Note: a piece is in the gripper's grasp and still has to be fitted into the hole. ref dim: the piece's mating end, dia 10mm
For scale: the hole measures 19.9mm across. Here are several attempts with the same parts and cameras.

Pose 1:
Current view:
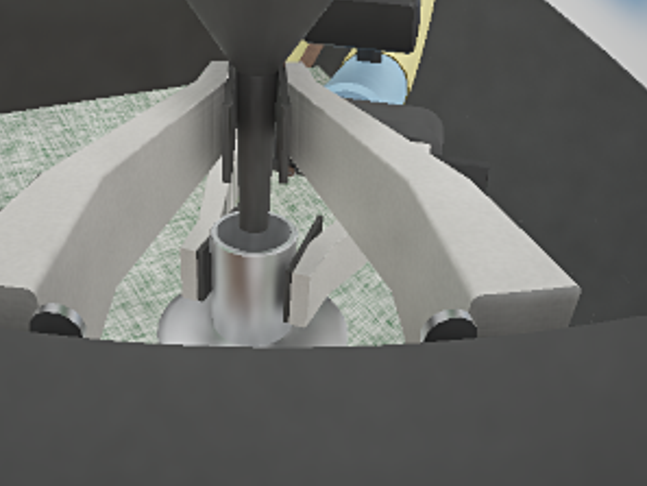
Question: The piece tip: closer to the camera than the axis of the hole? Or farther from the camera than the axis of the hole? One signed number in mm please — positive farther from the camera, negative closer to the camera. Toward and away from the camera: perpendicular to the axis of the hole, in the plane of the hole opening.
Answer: 2
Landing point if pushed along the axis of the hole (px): (253,226)
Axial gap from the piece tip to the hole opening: 0 mm

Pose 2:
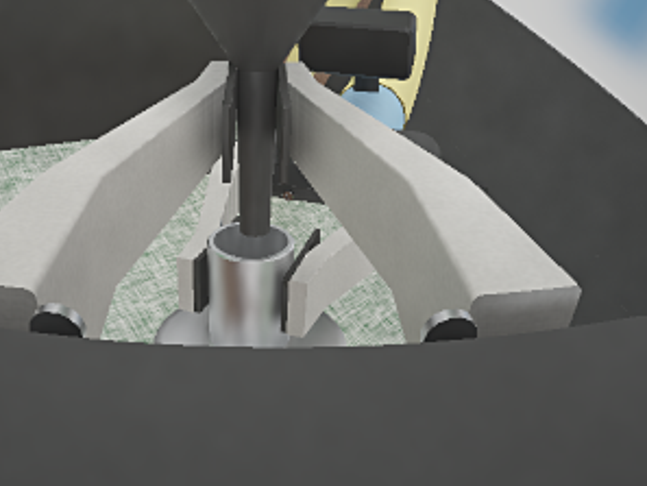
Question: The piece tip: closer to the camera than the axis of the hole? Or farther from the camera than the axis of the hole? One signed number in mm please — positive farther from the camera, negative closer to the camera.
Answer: 0
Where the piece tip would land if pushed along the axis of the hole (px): (254,239)
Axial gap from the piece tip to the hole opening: 3 mm

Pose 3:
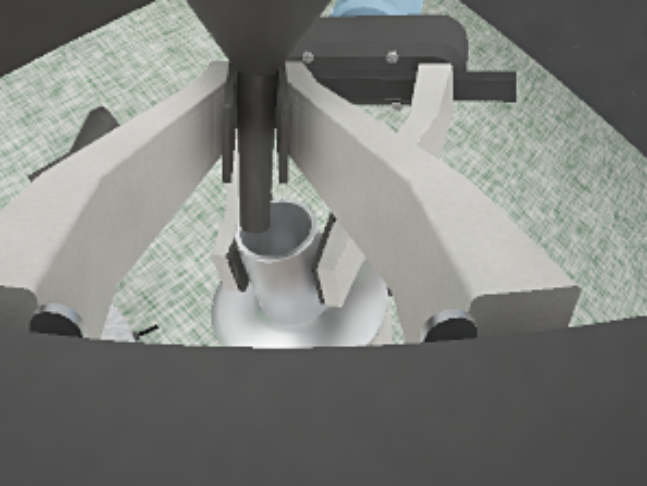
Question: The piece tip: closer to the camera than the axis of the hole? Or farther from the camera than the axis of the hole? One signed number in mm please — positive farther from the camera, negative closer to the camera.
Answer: 0
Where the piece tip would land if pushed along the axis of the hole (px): (257,233)
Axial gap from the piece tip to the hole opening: 3 mm

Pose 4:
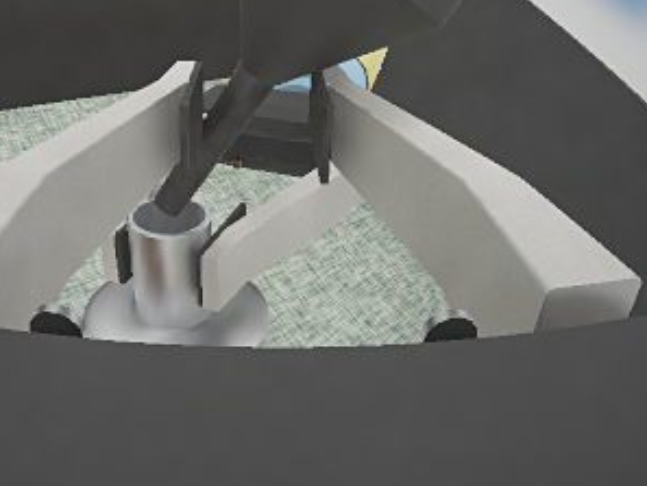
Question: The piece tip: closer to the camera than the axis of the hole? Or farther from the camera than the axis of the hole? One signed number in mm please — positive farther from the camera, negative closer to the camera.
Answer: -3
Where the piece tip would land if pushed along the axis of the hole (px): (167,220)
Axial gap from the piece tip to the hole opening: 4 mm

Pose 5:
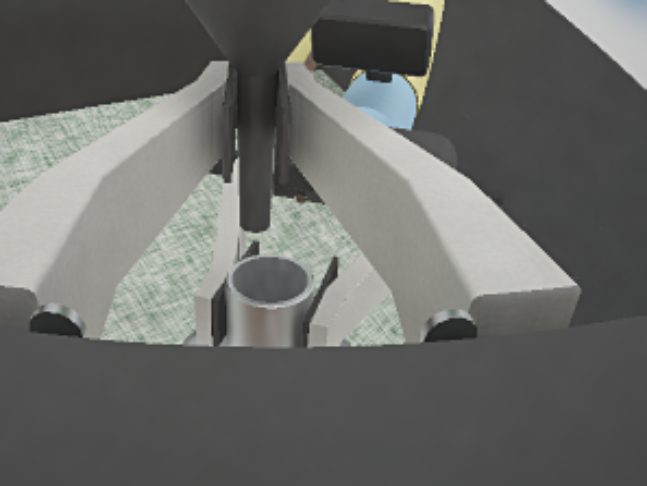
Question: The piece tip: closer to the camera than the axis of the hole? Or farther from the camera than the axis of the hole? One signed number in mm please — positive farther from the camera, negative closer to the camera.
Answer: 11
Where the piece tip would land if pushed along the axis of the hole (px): (254,254)
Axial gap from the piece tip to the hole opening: 10 mm

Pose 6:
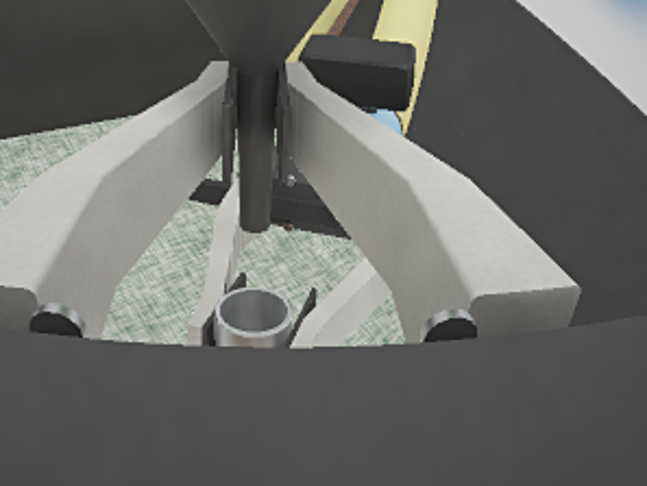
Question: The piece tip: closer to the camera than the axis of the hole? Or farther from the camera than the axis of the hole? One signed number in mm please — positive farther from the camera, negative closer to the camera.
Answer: 0
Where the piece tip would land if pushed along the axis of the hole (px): (253,310)
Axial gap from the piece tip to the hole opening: 29 mm

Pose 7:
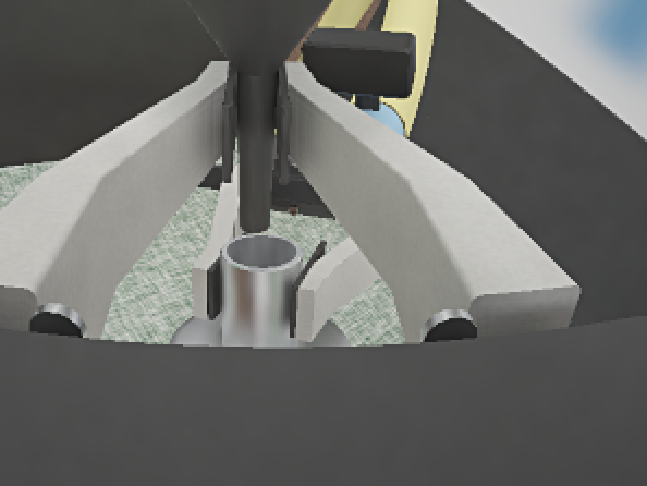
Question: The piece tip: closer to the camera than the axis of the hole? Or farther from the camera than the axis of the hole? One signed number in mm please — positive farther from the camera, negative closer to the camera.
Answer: -5
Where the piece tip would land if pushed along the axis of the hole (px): (254,258)
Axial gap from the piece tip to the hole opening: 10 mm

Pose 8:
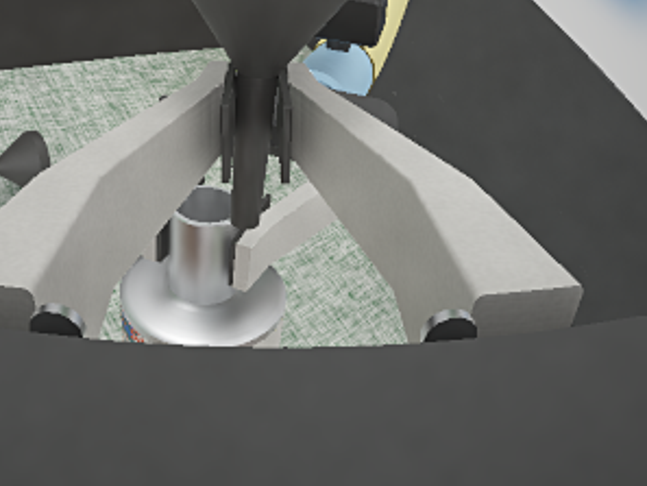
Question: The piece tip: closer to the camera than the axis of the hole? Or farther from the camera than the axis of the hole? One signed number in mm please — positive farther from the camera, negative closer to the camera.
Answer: -19
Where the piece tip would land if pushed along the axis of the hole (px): (242,243)
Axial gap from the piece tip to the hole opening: 7 mm
